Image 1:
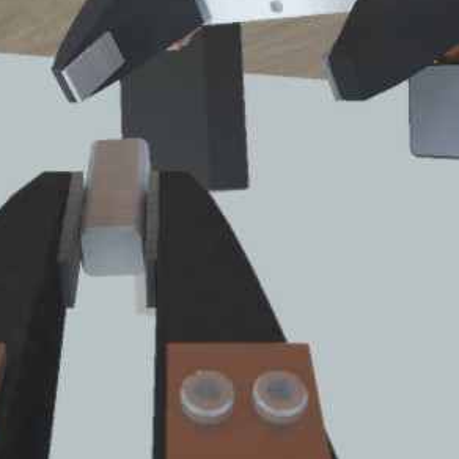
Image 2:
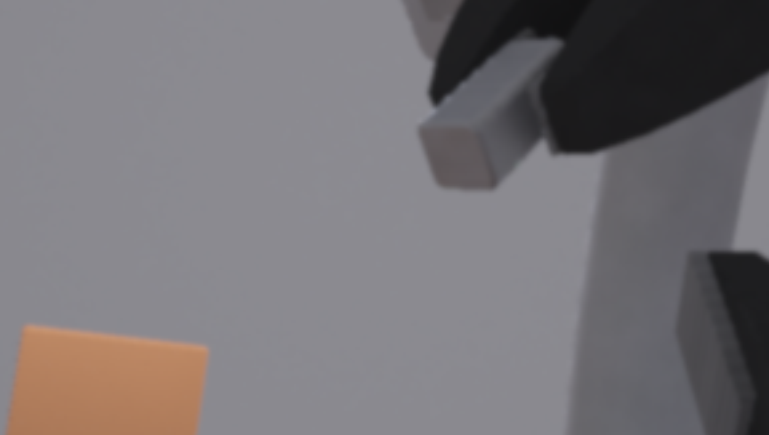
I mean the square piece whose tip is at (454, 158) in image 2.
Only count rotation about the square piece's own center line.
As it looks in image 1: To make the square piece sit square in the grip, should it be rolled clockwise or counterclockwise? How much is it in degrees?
3° clockwise
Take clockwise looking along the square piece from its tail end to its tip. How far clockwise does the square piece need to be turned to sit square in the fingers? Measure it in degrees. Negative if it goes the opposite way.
3
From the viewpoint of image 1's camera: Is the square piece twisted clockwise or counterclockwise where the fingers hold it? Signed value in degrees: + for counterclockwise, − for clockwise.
3
